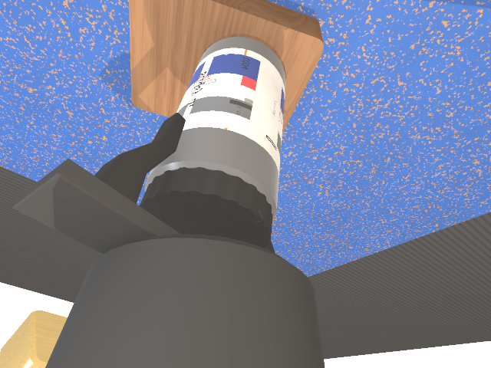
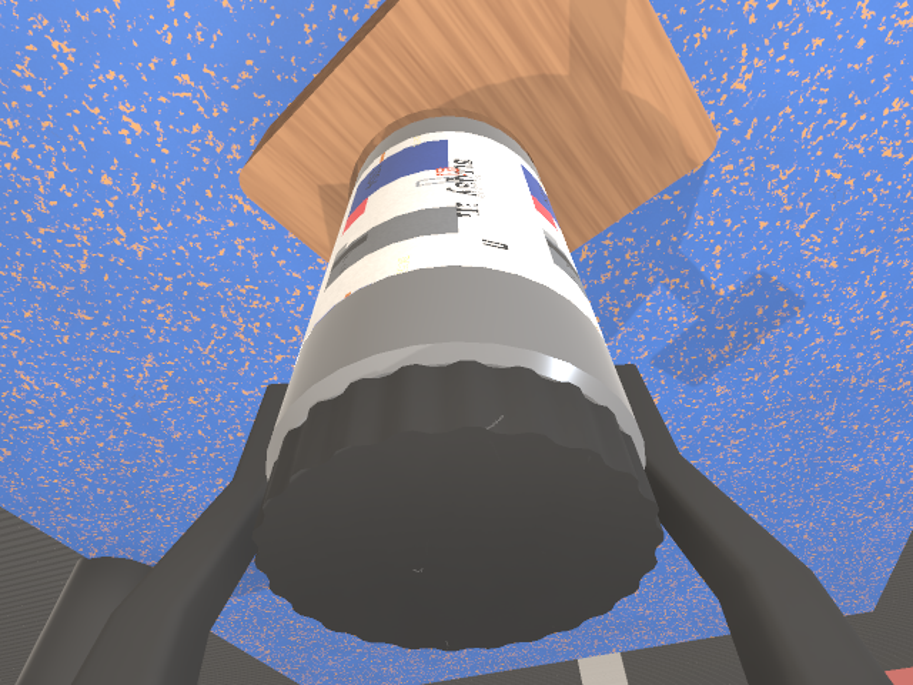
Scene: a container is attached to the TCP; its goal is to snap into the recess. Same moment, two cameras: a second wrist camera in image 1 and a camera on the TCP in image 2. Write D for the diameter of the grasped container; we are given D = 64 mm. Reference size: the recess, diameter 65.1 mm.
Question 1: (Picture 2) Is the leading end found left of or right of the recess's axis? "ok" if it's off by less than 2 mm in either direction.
ok
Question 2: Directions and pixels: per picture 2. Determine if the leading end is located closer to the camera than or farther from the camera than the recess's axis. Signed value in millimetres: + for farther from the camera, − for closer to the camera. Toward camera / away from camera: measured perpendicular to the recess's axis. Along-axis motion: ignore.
1.0
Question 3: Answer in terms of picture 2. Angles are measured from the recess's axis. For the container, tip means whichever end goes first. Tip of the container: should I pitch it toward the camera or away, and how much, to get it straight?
Toward, 3°
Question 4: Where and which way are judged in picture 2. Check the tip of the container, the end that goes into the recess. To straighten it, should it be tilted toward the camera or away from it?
Toward the camera
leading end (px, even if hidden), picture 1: (241, 80)
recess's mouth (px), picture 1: (241, 80)
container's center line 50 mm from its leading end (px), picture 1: (230, 125)
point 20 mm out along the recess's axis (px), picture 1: (238, 95)
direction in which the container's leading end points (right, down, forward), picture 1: [0.13, -0.78, 0.62]
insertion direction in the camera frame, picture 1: [0.09, -0.75, 0.66]
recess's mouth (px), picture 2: (445, 207)
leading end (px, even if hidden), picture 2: (448, 214)
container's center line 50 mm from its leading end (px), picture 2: (451, 295)
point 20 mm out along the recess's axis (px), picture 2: (447, 237)
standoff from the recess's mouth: 3.0 mm
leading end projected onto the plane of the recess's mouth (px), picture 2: (448, 210)
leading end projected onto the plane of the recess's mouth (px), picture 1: (241, 78)
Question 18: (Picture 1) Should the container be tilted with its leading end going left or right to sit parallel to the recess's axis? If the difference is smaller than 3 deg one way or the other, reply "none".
none
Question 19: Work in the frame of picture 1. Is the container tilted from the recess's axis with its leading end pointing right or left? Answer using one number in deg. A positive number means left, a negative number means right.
-1
